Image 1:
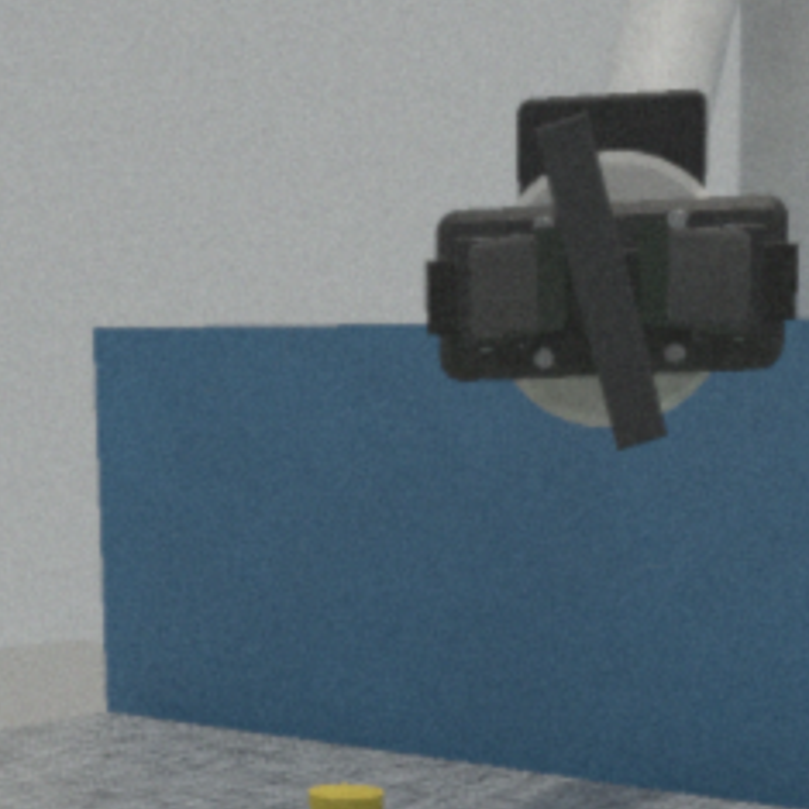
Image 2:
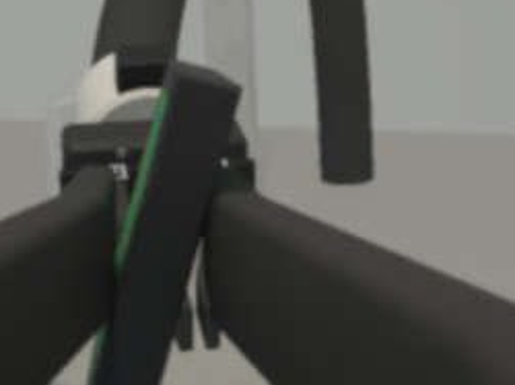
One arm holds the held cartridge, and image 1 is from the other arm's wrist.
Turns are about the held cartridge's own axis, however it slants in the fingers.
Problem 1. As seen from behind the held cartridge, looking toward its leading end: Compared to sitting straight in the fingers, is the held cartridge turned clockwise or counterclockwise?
clockwise

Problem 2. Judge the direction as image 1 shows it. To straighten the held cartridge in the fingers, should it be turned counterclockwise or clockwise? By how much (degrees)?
15° clockwise

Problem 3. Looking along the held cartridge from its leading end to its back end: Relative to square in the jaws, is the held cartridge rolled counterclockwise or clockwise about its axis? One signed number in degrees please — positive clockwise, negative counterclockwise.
-15
